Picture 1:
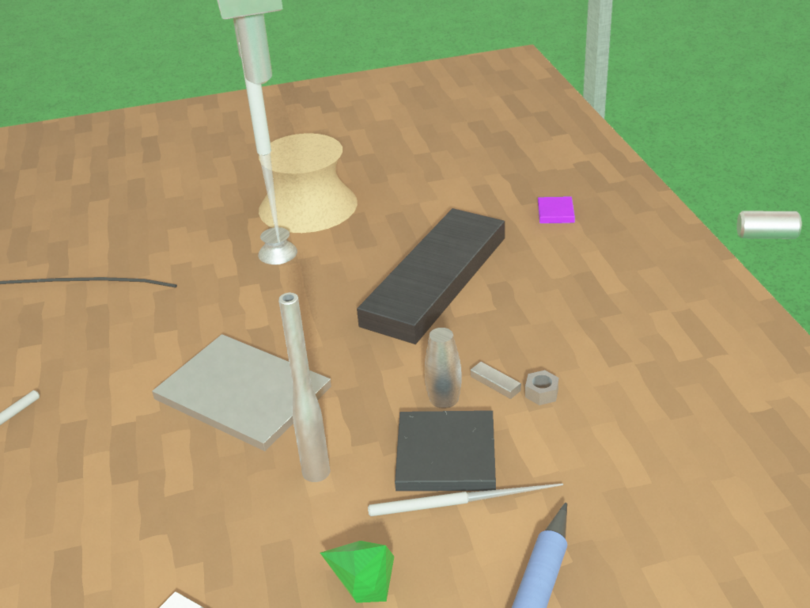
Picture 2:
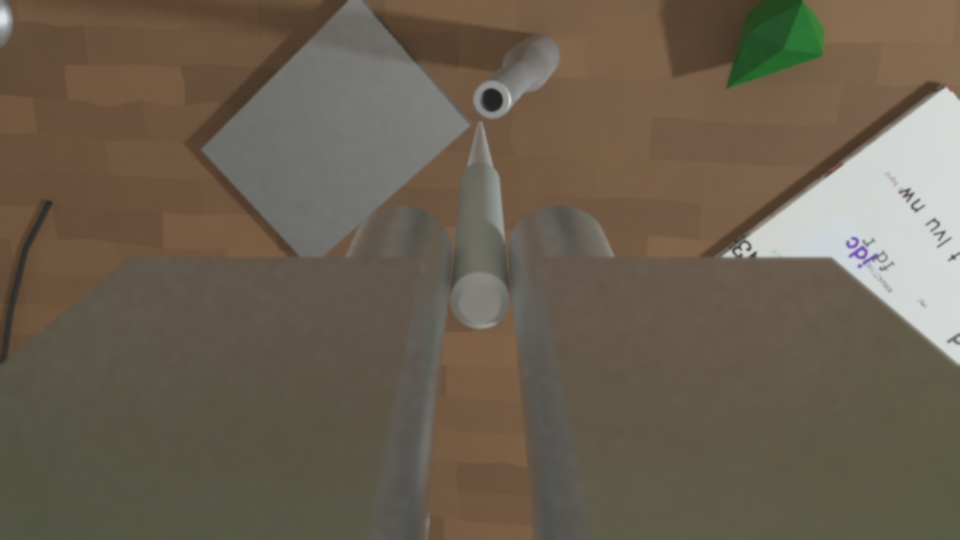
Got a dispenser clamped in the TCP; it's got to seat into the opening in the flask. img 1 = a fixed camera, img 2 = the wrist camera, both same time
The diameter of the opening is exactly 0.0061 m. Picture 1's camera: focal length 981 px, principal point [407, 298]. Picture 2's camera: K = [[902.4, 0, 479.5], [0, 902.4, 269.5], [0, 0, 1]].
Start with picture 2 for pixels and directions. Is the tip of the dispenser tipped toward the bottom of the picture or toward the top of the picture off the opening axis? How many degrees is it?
Up, 0.6°
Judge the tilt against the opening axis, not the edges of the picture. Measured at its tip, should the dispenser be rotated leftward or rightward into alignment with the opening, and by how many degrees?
Rightward, 9.0°
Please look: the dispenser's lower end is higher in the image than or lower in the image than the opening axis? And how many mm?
0 mm
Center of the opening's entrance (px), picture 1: [288, 297]
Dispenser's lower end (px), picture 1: [278, 242]
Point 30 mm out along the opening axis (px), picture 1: [280, 248]
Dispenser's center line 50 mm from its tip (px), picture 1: [265, 159]
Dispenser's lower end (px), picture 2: [479, 123]
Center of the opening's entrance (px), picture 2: [491, 100]
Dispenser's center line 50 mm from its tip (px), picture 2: [479, 174]
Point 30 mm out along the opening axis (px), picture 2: [472, 118]
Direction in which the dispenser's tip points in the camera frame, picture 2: [0.00, -0.32, 0.95]
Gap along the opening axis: 35 mm
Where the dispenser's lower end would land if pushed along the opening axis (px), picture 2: [501, 101]
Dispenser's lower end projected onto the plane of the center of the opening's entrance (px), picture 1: [288, 301]
